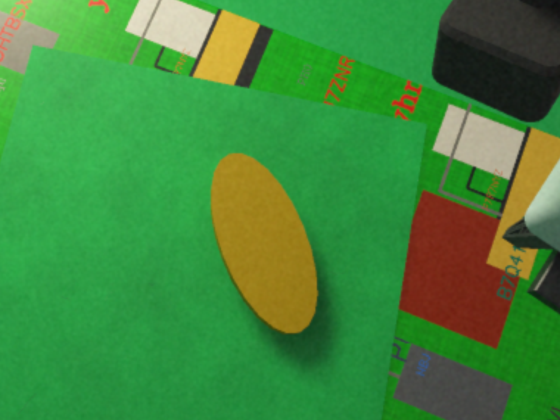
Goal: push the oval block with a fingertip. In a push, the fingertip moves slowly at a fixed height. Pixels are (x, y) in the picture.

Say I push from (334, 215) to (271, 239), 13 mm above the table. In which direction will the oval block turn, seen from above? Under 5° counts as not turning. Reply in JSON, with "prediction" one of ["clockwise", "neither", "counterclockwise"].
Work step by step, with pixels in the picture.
In the picture, it goes mostly left.
The center of mass is at (262, 243).
The push's line passes through the center of mass.
Pushing left, through the center of mass, slides it with almost no turn.
Answer: {"prediction": "neither"}
